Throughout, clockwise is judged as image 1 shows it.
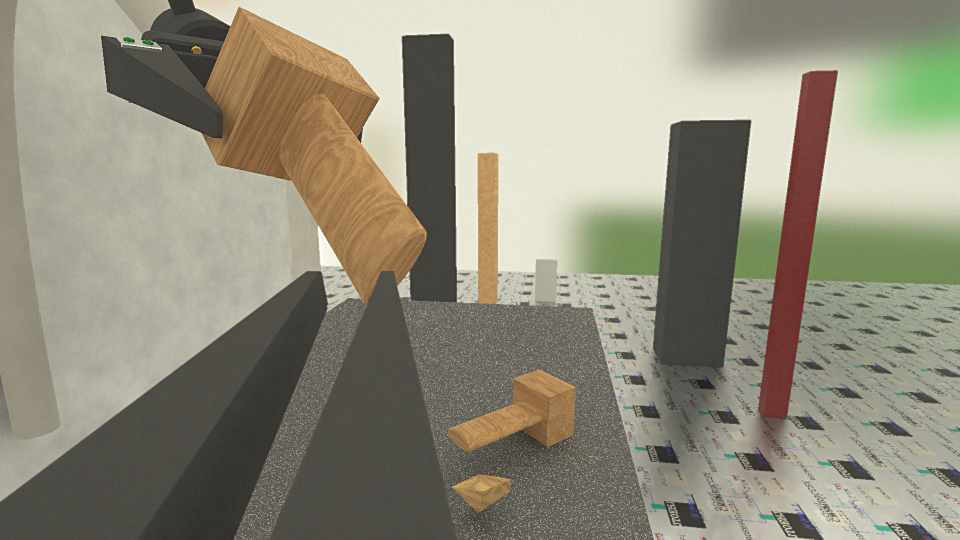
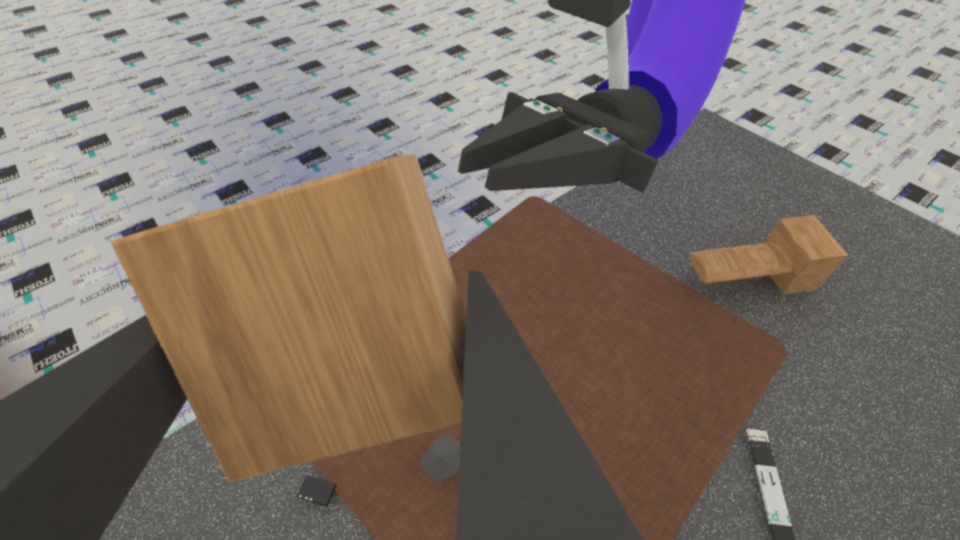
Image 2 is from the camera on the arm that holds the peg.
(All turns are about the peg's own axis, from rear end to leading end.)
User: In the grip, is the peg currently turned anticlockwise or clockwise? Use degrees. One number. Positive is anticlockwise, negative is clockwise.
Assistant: -16
